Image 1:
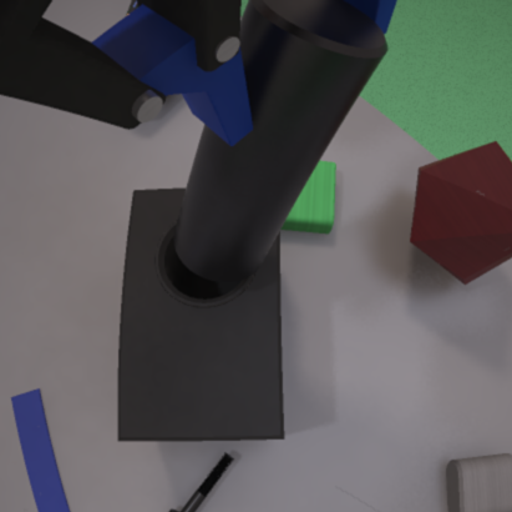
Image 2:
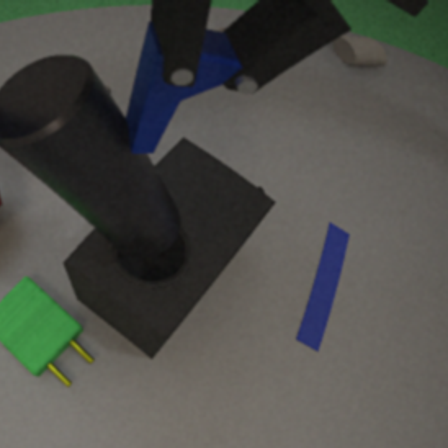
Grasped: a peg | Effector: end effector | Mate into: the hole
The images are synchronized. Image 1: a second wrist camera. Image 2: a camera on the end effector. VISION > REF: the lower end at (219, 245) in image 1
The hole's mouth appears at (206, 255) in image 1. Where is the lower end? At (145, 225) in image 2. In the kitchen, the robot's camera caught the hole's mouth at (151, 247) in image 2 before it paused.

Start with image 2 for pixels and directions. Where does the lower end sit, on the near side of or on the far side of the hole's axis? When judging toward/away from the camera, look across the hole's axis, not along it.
Far side

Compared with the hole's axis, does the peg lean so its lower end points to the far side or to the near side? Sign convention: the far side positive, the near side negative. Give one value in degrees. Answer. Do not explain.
5

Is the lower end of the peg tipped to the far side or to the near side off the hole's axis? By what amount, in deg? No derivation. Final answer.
5° to the far side

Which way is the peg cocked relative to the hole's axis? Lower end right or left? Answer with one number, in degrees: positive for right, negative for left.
21
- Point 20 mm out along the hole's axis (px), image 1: (200, 232)
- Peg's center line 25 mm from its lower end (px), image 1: (238, 196)
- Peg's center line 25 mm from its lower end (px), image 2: (124, 199)
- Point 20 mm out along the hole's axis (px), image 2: (155, 228)
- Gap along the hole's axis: 13 mm
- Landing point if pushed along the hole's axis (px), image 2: (143, 237)
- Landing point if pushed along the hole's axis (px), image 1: (221, 258)

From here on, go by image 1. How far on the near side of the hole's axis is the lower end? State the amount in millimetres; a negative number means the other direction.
3

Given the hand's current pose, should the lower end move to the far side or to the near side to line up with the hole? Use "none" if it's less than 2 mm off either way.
Far side

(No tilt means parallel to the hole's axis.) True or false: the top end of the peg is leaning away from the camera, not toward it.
True
